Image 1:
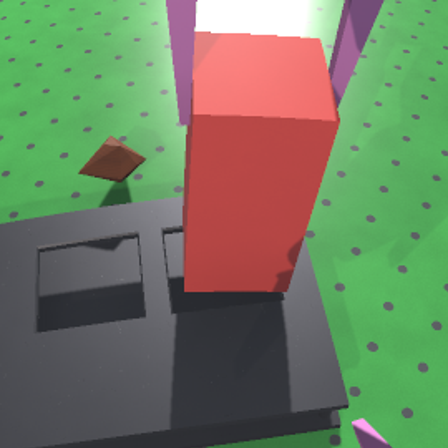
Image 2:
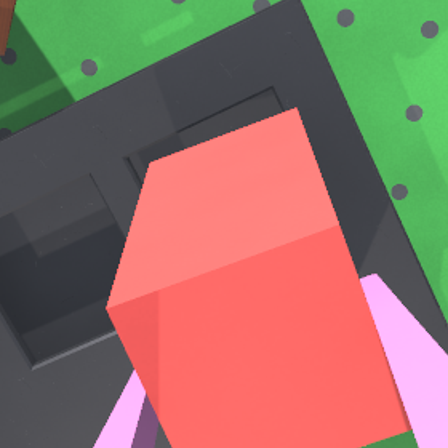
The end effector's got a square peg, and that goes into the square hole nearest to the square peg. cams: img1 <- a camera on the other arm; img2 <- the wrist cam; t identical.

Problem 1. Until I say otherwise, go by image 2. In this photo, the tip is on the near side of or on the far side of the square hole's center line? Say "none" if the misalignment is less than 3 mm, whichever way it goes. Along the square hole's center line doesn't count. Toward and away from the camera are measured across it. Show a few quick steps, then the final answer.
Image 2: tip at [250, 205], square hole at [233, 196]
Image 1: tip at [233, 249], square hole at [220, 262]
Let g be the gap along the axis, d the offset away from image 2's camera, and s the offset to the right in image 2
s ≈ 4.9 mm
In image 2 it looks 0.8 mm out along the axis: 0.28 g + 0.96 d - 0.03 s = 0.8
In image 1 it looks 5.1 mm out along the axis: 0.62 g - 0.65 d - 0.44 s = 5.1
Solving: g = 9.8 mm, d = -1.9 mm
Answer: none

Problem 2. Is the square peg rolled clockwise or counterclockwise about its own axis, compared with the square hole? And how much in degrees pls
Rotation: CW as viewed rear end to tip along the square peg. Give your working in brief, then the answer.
Across its tip, its midline runs from [179, 231] to [322, 178]
Matched to the square hole, that would run from [182, 237] to [319, 172]
So it's rolled about 5° clockwise
Answer: clockwise, 5°

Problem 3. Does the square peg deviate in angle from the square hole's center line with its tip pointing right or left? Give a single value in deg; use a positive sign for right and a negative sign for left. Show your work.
Tip at [250, 205]
50 mm back along its center line: [256, 279]
If it were straight, that would be at [233, 272]
The difference has a component of 24.1 px right
At about 4.86 px/mm, that's 24.1 / 4.86 = 5.0 mm
Its rear end leans asin(5.0 / 50) = 6° that way, so its tip points left
Answer: -6

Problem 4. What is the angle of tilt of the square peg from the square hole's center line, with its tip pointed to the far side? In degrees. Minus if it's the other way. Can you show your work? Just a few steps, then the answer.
If it were straight, the square peg would be seen about 17° from end-on
It's seen about 18° from end-on
Its rear end leans 18 - 17 = 1° to the far side, so its tip points to the near side
Answer: -1
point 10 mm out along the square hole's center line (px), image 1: [220, 246]
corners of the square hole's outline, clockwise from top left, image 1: [163, 229], [263, 218], [282, 299], [173, 312]
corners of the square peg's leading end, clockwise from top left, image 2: [149, 162], [296, 107], [347, 246], [207, 296]
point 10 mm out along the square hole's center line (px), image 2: [230, 207]
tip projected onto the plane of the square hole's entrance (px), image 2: [252, 195]
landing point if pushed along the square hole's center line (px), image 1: [233, 264]
